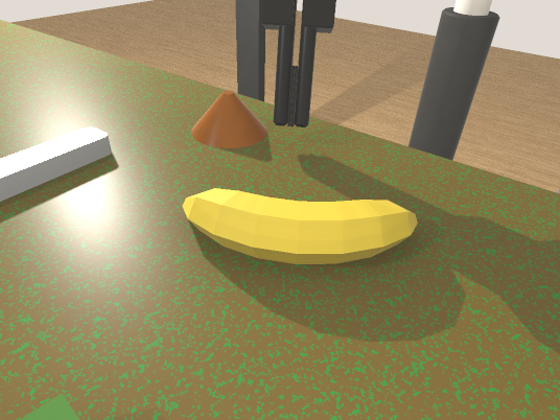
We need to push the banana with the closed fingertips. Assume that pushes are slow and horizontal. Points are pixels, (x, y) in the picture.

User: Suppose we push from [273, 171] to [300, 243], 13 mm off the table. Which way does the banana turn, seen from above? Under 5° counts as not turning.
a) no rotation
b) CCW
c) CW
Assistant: b
